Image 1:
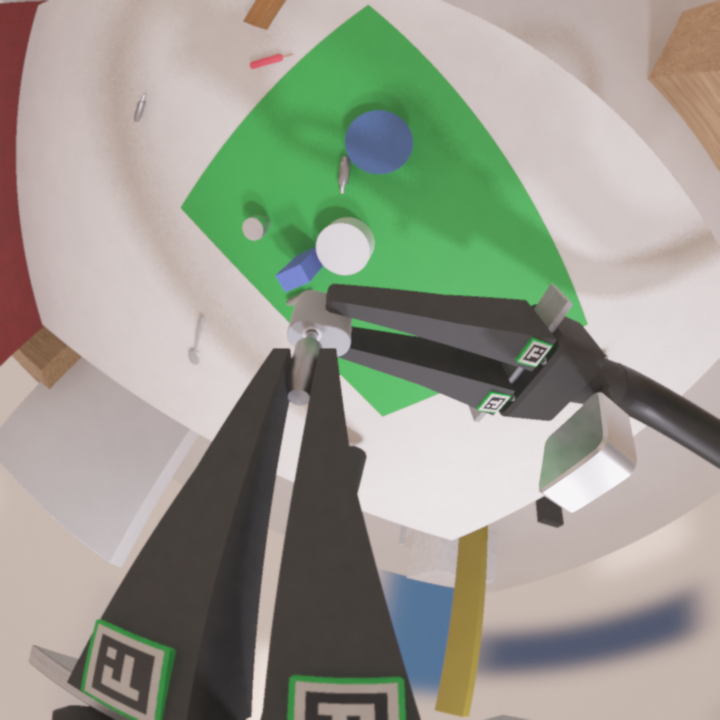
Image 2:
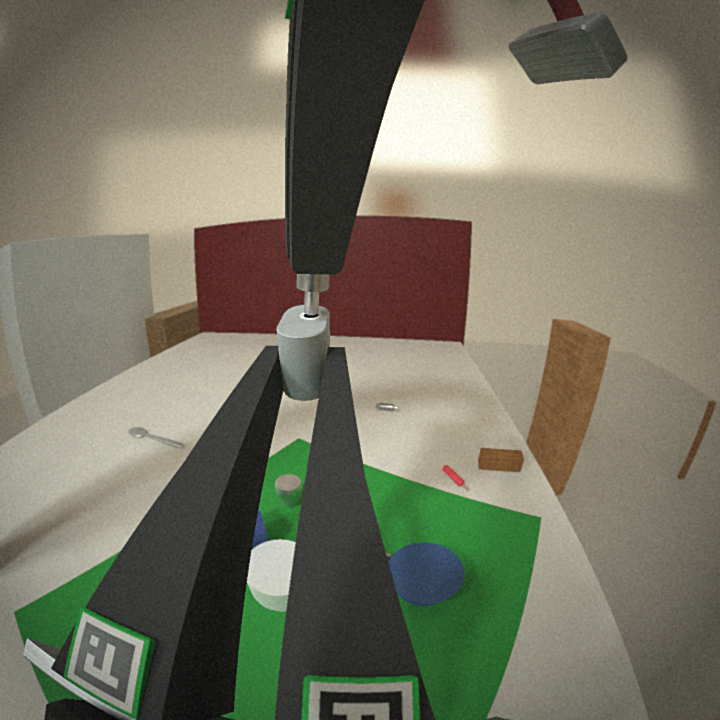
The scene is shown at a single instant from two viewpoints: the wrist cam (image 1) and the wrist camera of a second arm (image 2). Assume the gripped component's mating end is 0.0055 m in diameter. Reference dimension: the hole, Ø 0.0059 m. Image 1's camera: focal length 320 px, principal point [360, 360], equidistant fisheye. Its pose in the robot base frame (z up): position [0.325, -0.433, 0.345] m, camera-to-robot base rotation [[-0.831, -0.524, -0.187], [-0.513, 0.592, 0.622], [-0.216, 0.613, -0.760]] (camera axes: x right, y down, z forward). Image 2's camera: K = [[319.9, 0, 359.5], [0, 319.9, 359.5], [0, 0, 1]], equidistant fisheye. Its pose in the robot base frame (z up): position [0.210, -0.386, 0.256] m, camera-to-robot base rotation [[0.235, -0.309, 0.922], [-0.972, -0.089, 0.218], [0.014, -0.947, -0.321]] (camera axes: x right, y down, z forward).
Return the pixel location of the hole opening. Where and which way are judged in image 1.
[312, 334]

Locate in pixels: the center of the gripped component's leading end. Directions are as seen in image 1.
[311, 335]

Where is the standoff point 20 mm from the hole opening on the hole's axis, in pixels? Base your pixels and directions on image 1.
[306, 364]

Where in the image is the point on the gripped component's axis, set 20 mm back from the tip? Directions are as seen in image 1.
[306, 361]

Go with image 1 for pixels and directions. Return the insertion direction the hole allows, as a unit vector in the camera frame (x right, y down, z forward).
[0.01, -0.67, 0.75]

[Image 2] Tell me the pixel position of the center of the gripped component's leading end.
[310, 314]

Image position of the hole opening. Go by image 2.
[311, 315]

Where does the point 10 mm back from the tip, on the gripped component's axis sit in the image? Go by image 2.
[312, 289]

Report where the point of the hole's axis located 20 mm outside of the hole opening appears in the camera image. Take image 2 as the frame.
[309, 264]

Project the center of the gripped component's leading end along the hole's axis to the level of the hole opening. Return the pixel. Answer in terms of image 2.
[310, 315]

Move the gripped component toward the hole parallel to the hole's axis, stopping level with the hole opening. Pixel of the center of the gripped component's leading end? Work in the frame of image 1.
[312, 334]

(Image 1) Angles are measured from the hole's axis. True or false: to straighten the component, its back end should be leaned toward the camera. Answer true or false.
false

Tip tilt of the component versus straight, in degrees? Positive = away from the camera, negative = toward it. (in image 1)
+5°

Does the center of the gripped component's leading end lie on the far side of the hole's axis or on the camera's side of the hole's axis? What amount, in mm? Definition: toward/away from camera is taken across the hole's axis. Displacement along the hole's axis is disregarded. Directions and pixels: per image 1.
0 mm
